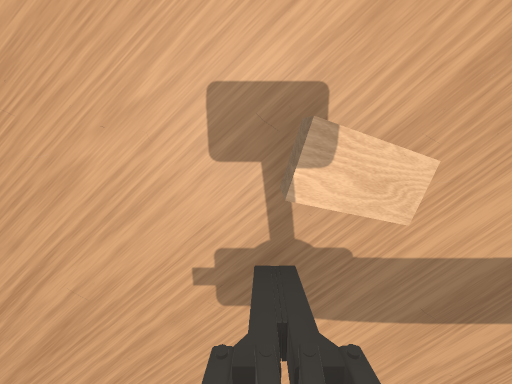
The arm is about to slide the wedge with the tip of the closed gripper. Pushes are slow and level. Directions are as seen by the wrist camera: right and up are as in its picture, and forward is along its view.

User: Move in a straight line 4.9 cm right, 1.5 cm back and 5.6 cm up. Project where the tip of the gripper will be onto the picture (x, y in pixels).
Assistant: (370, 183)

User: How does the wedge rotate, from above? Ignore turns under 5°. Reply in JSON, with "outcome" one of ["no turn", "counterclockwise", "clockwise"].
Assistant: {"outcome": "counterclockwise"}

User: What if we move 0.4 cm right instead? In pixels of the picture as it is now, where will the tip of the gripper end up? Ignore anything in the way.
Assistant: (281, 281)
